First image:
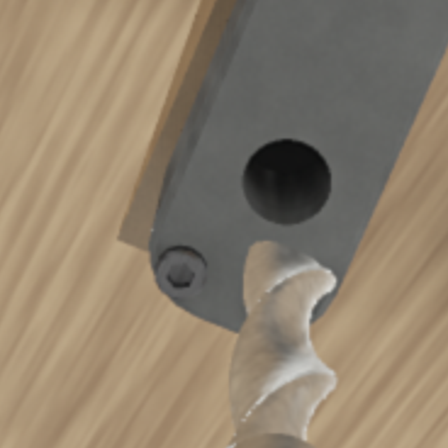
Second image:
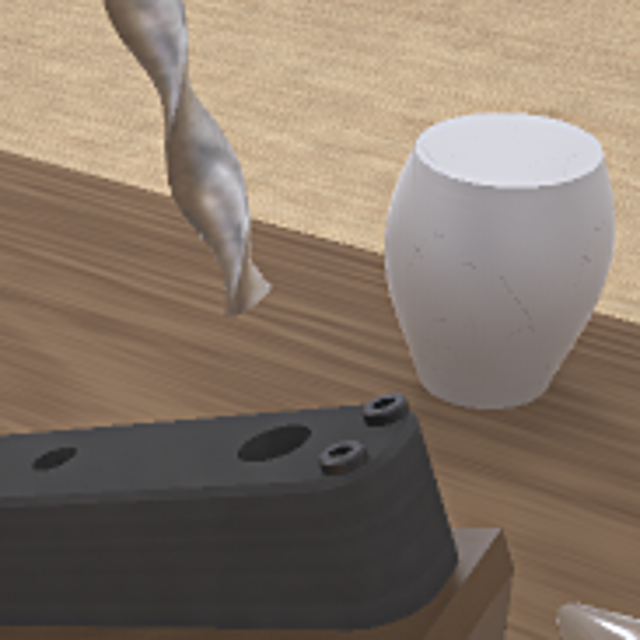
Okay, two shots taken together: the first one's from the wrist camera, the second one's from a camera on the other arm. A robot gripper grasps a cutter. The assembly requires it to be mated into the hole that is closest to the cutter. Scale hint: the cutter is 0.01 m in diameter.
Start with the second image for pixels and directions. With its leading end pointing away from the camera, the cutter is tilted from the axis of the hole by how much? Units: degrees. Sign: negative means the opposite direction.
2
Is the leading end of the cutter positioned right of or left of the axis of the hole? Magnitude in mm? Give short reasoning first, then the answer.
Leading end at x=248, y=301, hole at x=274, y=443
Gap along the axis ≈ 21.6 mm
Pushed straight in, it lands at x=294, y=437
Its miss has a component of 20.9 px right
Scale that way ≈ 6.96 px/mm
Offset = 20.9 / 6.96 = 3.0 mm
=> 3.0 mm right
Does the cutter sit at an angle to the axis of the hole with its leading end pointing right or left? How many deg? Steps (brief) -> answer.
Leading end at x=248, y=301
30 mm back along its center line: x=176, y=94
If it were straight, that would be at x=177, y=92
The difference has a component of 2.2 px left
At about 7.7 px/mm, that's 2.2 / 7.7 = 0.3 mm
Its rear end leans asin(0.3 / 30) = 1° that way, so its leading end points right
=> 1 degree right
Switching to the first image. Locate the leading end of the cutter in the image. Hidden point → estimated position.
x=290, y=267
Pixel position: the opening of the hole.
x=286, y=182
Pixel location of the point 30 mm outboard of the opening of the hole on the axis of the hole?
x=290, y=268
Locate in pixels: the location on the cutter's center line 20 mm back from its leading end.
x=285, y=341
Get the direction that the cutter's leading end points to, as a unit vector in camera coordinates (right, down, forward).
[0.07, -0.17, 0.98]
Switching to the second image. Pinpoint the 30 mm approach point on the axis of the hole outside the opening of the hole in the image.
x=208, y=251
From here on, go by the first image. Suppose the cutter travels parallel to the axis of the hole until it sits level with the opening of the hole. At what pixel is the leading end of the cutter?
x=287, y=205
